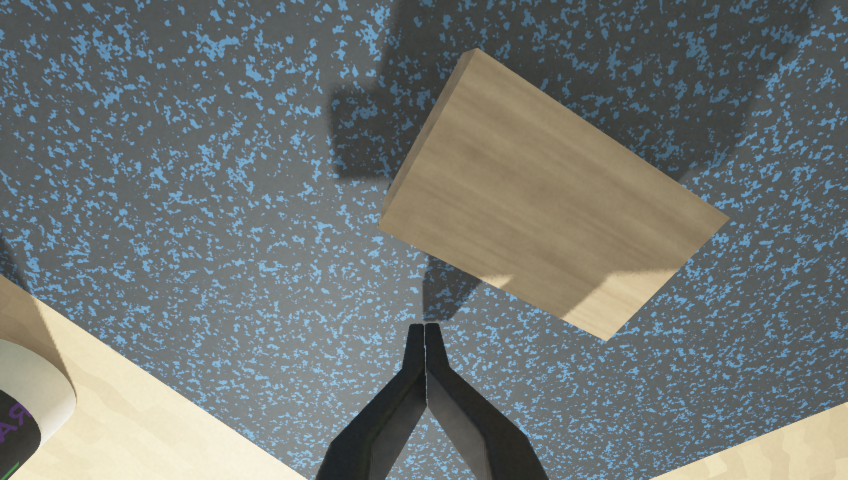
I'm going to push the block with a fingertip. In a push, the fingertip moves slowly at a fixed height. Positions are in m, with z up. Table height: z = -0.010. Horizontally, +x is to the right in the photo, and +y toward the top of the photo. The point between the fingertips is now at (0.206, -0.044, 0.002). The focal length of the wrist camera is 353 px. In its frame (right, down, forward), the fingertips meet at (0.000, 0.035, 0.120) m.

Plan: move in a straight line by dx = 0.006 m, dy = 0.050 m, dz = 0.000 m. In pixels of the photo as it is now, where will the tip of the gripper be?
(447, 206)

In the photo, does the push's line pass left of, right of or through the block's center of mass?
Left of it

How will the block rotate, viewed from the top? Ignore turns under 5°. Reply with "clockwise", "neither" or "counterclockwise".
clockwise
